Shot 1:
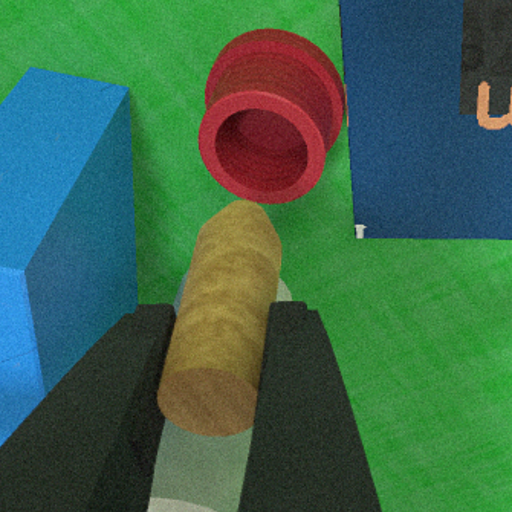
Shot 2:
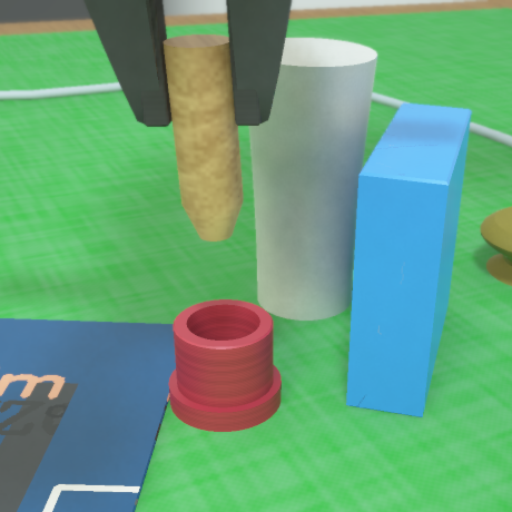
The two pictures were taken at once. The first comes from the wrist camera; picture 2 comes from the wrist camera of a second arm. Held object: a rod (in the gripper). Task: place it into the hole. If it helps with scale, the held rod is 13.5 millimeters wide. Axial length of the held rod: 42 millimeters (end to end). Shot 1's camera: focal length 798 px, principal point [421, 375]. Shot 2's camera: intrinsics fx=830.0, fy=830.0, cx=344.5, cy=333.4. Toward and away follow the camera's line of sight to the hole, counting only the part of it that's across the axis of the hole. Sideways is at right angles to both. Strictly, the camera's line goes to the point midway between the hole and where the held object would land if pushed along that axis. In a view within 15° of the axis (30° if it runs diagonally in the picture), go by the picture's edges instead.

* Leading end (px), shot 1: [245, 218]
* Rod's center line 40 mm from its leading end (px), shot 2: [198, 50]
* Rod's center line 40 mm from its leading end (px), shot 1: [212, 393]
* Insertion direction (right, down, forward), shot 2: [-0.04, 0.86, 0.50]
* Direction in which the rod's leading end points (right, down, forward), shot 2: [0.01, 0.86, 0.50]
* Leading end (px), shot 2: [215, 234]
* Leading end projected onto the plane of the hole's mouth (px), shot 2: [219, 324]
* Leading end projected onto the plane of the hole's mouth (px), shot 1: [265, 146]
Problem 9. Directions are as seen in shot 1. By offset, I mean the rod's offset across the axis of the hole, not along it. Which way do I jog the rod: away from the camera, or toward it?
away
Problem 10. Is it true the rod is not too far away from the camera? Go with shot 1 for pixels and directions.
Yes
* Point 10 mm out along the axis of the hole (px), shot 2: [222, 284]
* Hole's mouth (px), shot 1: [261, 151]
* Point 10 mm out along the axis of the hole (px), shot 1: [253, 180]
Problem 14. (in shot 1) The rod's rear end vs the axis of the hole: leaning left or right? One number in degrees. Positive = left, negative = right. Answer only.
-2.9
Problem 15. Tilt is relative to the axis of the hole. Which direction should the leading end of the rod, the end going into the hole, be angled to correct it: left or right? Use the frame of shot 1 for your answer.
right
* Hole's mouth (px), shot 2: [223, 321]
